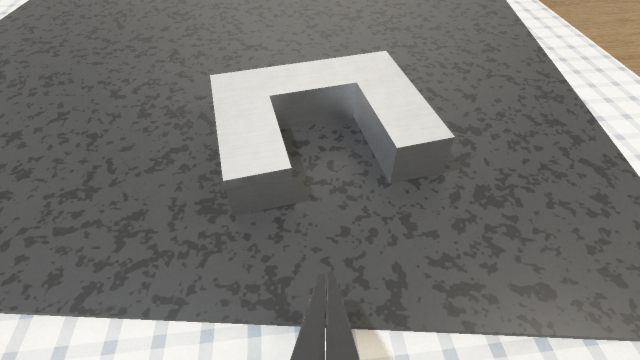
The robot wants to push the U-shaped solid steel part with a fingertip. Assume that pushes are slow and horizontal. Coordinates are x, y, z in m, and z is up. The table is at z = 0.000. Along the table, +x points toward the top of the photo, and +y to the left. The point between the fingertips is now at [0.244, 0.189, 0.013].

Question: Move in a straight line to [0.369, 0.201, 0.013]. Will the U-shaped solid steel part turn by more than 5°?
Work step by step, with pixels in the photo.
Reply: The push goes from [326, 294] to [302, 83].
In the photo, it goes mostly up.
The center of mass is at [317, 114].
The push's line passes left of the center of mass.
Pushing up, left of the center of mass, turns it clockwise.
Answer: Yes
